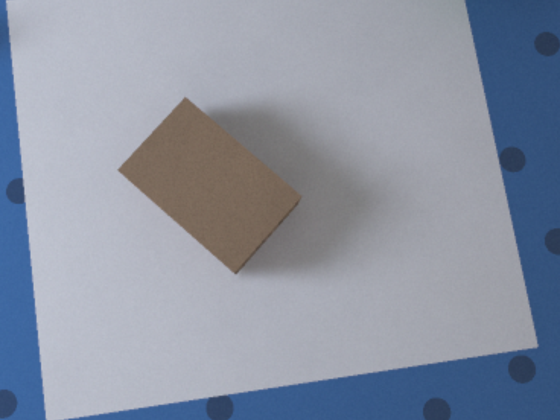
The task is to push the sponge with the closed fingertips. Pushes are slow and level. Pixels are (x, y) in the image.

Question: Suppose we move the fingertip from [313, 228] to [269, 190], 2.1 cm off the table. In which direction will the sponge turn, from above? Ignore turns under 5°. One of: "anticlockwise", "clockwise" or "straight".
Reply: anticlockwise
